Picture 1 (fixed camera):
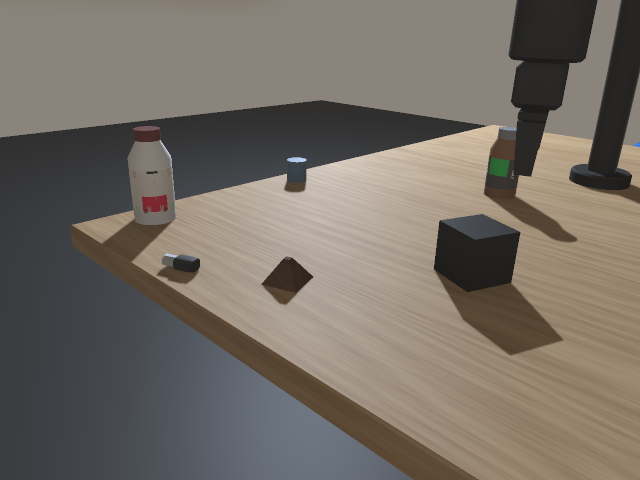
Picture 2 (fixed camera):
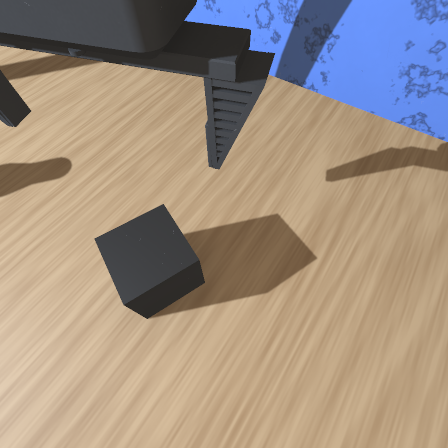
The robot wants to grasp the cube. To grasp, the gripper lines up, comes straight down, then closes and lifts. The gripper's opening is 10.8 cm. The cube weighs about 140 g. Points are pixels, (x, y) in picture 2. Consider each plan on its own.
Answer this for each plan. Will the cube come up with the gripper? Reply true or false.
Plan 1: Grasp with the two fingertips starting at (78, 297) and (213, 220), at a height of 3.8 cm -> true
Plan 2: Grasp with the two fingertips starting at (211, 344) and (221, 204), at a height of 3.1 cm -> false
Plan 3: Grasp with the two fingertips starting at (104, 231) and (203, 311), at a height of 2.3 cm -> true
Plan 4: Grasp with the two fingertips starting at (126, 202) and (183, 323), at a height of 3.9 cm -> true
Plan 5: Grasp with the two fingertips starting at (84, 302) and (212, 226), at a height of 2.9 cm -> true
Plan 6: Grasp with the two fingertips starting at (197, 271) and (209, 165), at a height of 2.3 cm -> false
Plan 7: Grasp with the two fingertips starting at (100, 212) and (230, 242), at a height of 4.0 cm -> false
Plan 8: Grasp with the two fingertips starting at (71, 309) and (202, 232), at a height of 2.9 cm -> true
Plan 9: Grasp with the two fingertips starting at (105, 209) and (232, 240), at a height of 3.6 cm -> false
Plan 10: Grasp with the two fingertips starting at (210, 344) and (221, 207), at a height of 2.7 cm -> false
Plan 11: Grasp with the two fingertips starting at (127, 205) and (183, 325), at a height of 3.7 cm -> true
